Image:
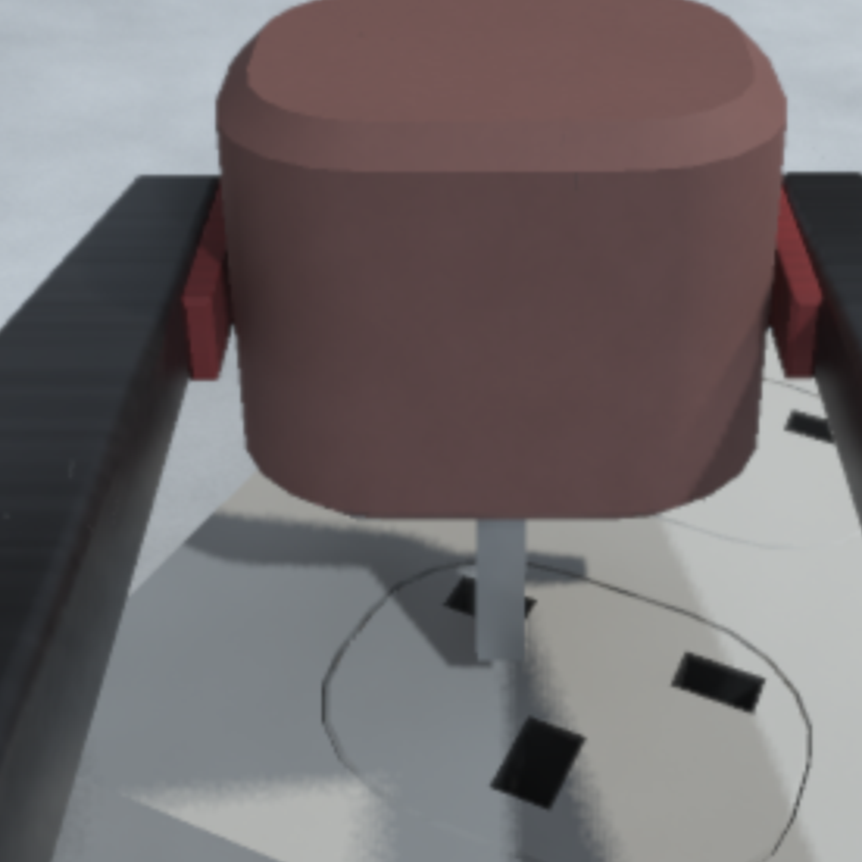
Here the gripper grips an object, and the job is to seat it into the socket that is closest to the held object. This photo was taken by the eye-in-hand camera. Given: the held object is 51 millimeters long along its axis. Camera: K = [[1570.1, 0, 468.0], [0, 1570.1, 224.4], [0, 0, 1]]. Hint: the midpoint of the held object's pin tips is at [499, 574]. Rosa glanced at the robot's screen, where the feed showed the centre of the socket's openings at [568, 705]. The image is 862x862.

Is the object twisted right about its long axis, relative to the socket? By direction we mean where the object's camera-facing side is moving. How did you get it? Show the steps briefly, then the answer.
Across its tip, its midline runs from [344, 574] to [655, 574]
Matched to the socket, that would run from [359, 537] to [650, 614]
So it's rolled about 22° right
So: Yes

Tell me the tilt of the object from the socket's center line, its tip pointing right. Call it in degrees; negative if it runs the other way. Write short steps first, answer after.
Tip at [499, 574]
50 mm back along its center line: [499, 61]
If it were straight, that would be at [573, 52]
The difference has a component of 69.5 px left
At about 13.0 px/mm, that's 69.5 / 13.0 = 5.3 mm
Its back end leans asin(5.3 / 50) = 6° that way, so its tip points right
So: 6

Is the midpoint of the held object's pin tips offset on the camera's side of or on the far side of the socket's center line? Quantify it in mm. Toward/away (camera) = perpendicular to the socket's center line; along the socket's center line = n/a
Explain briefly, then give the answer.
Tip at [499, 574], socket at [568, 705]
Gap along the axis ≈ 4.9 mm
Pushed straight in, it lands at [493, 617]
Its miss has a component of 73.2 px away from the camera
Scale that way ≈ 7.41 px/mm
Offset = 73.2 / 7.41 = 9.9 mm
So: 9.9 mm to the far side

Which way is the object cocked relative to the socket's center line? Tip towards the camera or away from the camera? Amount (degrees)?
4° away
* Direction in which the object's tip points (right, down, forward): [0.01, 0.88, 0.47]
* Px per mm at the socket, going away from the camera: 7.9
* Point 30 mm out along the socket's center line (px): [619, 407]
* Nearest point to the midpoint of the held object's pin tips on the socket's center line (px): [575, 660]
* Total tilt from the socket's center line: 7°
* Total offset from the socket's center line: 12.5 mm
